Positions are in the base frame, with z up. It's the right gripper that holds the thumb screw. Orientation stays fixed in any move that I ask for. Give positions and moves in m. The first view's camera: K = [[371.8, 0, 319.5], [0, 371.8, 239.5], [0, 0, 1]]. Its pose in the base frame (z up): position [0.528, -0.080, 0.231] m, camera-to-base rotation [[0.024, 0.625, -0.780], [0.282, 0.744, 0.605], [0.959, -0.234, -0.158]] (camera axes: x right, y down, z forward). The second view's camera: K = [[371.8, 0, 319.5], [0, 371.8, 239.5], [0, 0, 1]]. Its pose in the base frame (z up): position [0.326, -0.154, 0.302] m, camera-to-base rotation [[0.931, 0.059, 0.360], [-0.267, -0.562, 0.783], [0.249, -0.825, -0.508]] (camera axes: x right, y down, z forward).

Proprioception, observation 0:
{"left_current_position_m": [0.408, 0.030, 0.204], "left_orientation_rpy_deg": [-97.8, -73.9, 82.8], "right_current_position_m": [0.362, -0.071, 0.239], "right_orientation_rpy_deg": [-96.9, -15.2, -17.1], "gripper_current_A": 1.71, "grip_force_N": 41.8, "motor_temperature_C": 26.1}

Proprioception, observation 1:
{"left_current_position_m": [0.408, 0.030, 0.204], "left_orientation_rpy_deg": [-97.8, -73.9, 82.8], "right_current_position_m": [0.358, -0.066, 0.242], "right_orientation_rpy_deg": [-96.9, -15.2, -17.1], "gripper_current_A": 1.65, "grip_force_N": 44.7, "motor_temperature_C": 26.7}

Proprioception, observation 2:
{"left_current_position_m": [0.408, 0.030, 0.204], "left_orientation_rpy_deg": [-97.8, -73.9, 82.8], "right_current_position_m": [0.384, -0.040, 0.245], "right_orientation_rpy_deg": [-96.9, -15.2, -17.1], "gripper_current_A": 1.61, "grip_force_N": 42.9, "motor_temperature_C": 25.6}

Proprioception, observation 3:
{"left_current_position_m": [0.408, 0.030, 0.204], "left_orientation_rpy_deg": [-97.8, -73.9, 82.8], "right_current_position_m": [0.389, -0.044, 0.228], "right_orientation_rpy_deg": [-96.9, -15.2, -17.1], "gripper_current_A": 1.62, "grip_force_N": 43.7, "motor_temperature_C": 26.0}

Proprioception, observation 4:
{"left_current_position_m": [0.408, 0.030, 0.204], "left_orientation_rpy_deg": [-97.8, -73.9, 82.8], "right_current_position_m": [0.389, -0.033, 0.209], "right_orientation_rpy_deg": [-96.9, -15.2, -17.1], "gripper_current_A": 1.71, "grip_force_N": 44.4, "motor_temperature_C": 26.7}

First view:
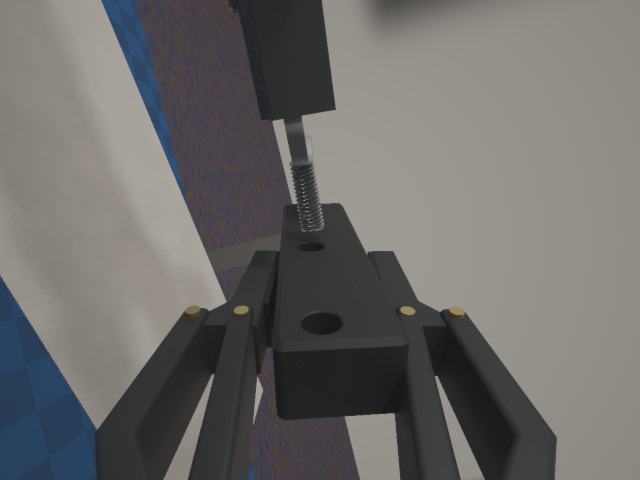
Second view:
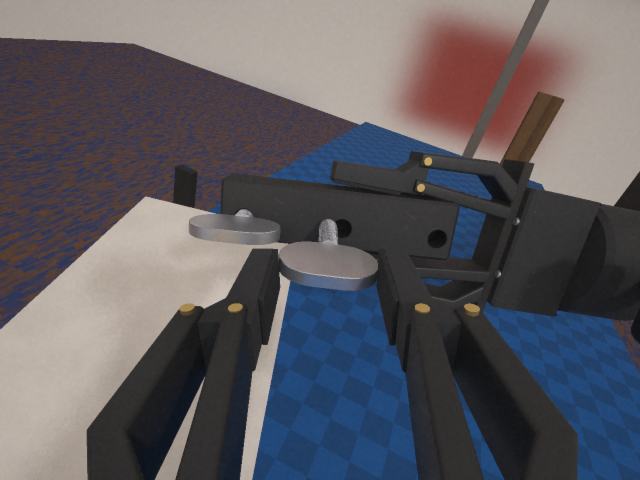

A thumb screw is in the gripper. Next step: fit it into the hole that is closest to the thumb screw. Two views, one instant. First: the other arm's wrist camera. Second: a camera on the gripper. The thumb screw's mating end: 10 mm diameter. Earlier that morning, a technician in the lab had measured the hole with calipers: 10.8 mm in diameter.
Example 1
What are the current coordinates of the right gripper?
[0.389, -0.033, 0.209]
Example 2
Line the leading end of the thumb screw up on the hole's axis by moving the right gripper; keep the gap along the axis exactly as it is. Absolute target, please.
[0.397, -0.036, 0.209]
